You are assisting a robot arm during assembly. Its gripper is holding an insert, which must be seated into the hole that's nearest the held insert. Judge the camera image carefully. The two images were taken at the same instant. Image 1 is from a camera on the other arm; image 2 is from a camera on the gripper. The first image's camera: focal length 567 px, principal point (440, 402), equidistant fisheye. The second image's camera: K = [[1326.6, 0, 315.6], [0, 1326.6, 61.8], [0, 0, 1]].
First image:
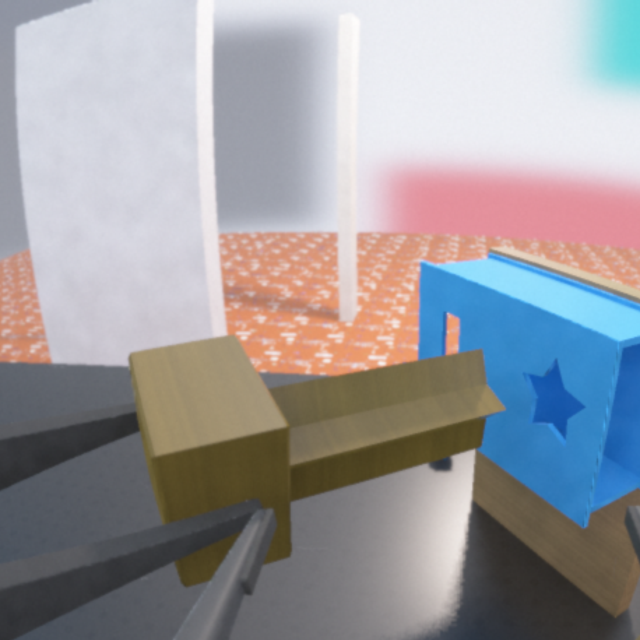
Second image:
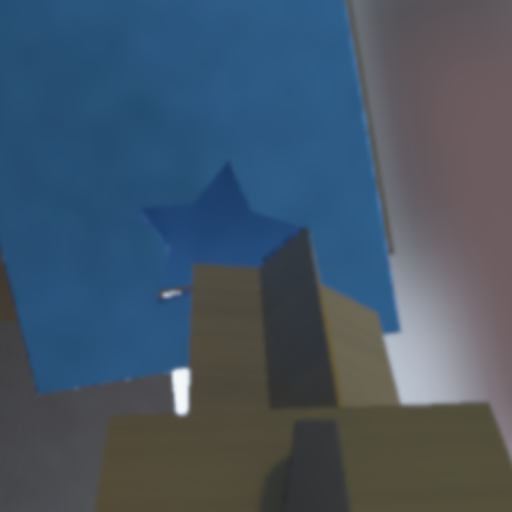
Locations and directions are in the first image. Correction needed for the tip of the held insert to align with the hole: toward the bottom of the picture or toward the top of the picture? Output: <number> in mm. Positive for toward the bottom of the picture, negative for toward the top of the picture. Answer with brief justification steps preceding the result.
Leading end at (474, 394), hole at (550, 401)
Gap along the axis ≈ 37.3 mm
Pushed straight in, it lands at (553, 372)
Its miss has a component of 27.7 px toward the top of the picture
Scale that way ≈ 2.65 px/mm
Offset = 27.7 / 2.65 = 10.5 mm
Answer: +10.5
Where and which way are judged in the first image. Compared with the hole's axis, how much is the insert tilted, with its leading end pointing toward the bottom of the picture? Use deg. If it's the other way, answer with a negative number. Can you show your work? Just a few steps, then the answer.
Leading end at (474, 394)
50 mm back along its center line: (336, 426)
If it were straight, that would be at (337, 433)
The difference has a component of 6.4 px toward the top of the picture
At about 3.43 px/mm, that's 6.4 / 3.43 = 1.9 mm
Its tail end leans asin(1.9 / 50) = 2° that way, so its leading end points toward the bottom of the picture
Answer: +2
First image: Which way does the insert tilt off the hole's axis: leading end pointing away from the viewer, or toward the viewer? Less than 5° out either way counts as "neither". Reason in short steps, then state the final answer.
If it were straight, the insert would be seen about 56° from end-on
It's seen about 55° from end-on
Its tail end leans 56 - 55 = 1° toward the viewer, so its leading end points away from the viewer
Answer: neither
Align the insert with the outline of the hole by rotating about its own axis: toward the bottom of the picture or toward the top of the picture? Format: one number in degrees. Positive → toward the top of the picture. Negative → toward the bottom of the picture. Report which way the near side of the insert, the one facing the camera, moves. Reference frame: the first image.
+10
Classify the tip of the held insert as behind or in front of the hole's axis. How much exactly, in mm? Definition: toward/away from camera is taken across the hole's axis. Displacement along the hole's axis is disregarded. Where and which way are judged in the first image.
in front, 6.3 mm
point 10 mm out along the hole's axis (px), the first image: (531, 408)
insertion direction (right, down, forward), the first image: [0.83, -0.23, 0.51]
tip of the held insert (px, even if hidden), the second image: (276, 313)
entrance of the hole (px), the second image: (217, 244)
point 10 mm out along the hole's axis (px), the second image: (215, 264)
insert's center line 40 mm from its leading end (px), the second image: (287, 431)
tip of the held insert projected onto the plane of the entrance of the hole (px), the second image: (275, 231)
